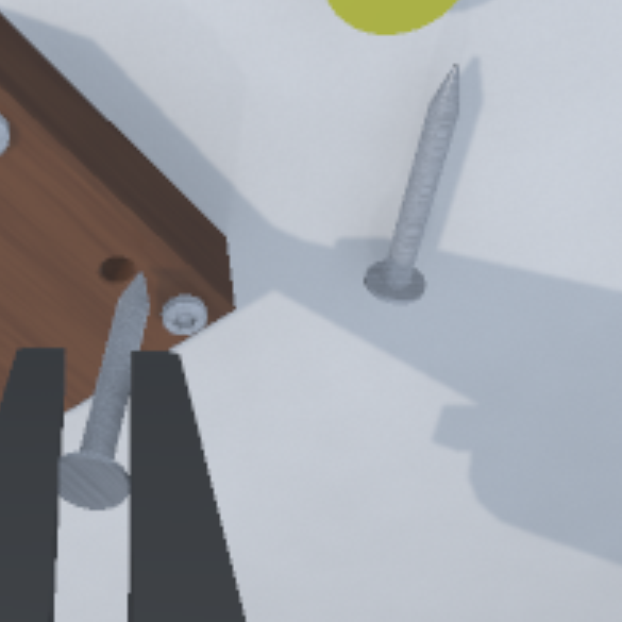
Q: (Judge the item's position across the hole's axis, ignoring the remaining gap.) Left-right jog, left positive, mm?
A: 3.3 mm

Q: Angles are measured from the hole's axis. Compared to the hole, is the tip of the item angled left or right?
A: Right.

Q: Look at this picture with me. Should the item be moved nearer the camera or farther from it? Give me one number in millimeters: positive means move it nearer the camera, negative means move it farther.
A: -1.1 mm
